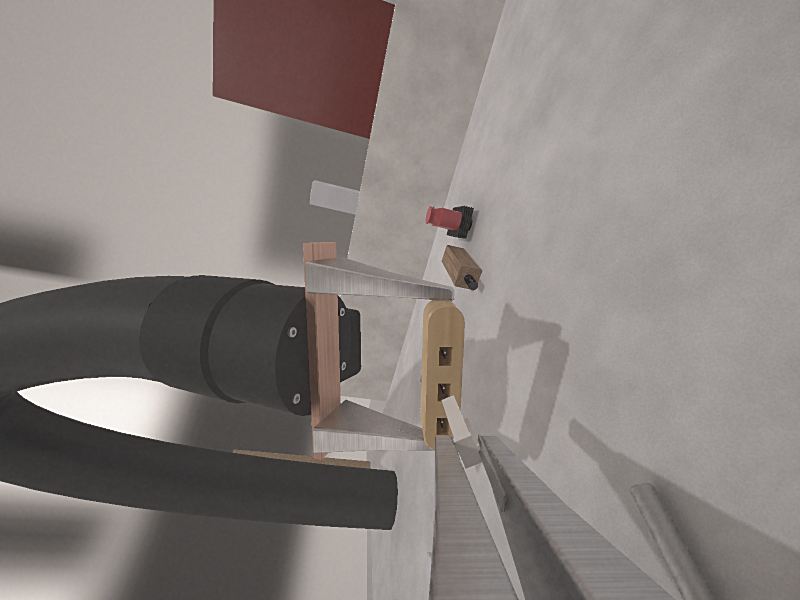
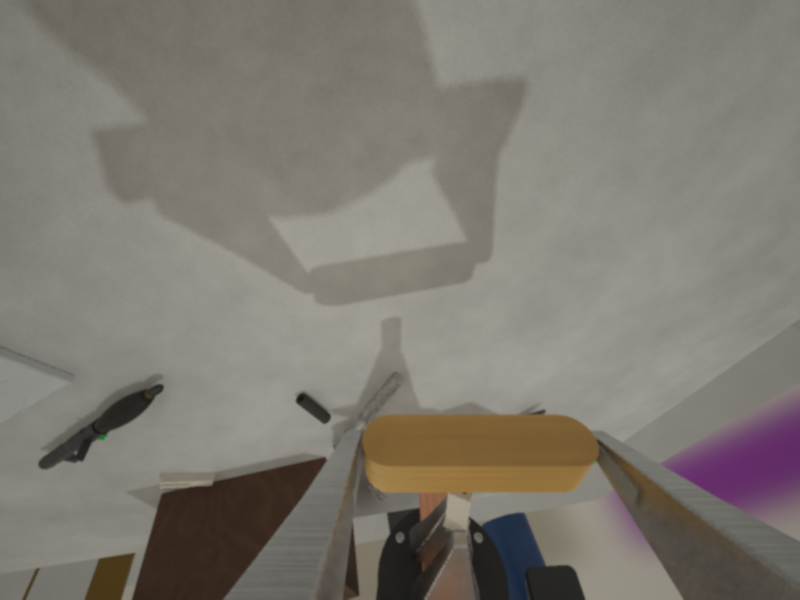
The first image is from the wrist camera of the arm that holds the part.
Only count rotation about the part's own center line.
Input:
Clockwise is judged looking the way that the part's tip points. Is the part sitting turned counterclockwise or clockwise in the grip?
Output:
Counterclockwise

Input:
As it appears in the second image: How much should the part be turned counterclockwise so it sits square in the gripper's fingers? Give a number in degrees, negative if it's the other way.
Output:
24

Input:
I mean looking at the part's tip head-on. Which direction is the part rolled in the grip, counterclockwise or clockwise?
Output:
Clockwise
